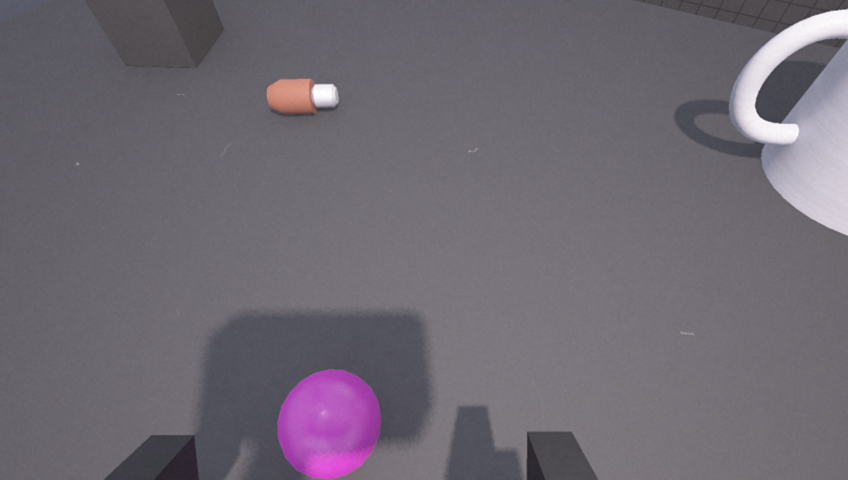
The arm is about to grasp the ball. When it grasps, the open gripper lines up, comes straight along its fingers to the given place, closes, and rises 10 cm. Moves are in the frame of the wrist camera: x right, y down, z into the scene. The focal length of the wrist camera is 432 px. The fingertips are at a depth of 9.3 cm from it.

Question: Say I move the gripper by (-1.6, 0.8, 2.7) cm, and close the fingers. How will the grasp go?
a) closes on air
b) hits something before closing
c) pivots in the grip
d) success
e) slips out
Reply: a
